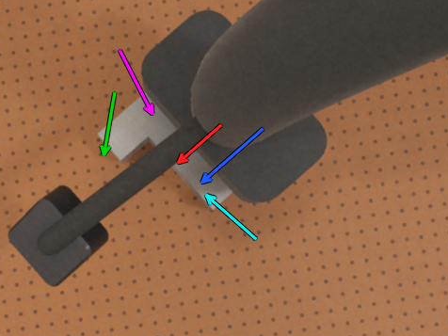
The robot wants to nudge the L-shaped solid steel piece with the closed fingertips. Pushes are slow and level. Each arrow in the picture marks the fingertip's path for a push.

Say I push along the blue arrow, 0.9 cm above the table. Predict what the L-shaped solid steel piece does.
It slides, and turns clockwise by about 25° (seen from above).
